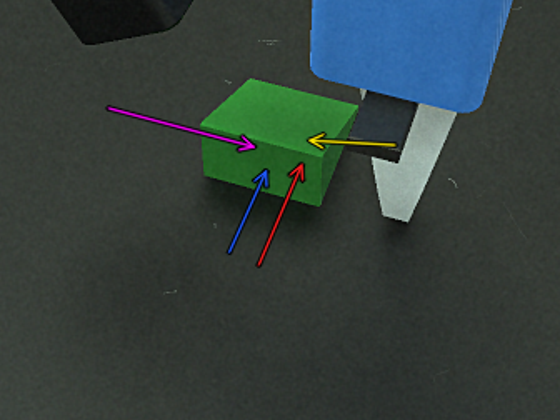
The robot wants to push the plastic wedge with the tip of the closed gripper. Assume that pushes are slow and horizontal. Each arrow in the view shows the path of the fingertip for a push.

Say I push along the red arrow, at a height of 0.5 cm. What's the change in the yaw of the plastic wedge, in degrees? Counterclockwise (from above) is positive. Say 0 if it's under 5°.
14

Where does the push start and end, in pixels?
From (258, 265) to (301, 165)
